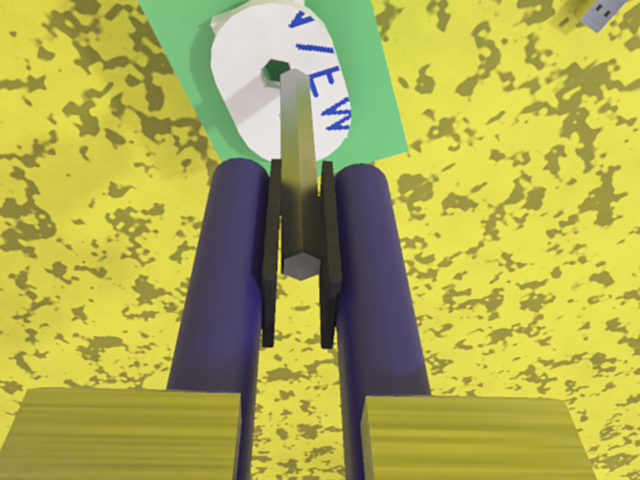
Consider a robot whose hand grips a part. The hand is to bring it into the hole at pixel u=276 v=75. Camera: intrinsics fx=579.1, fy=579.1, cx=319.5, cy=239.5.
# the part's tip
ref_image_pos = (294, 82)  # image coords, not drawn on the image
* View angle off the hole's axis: 26°
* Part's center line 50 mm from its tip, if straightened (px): (295, 233)
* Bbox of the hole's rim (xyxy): [260, 60, 293, 90]
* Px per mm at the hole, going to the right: 4.4
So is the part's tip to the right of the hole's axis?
Yes
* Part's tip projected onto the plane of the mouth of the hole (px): (294, 68)
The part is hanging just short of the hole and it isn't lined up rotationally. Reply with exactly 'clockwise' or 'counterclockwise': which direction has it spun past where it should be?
clockwise
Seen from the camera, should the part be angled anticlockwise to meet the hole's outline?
Yes
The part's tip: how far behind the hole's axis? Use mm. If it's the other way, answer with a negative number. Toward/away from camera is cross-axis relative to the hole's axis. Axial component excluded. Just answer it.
-1.9
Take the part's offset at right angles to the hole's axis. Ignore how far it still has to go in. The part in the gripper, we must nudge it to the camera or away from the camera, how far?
Away from the camera, 1.9 mm.
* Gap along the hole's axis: 6.7 mm
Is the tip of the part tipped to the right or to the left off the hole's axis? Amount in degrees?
Left, 1°
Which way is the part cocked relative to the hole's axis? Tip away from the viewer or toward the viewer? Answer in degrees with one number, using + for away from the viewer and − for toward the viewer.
-2
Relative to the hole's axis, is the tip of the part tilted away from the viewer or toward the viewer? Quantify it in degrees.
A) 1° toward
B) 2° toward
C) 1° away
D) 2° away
B
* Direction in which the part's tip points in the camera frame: [-0.05, -0.69, 0.72]
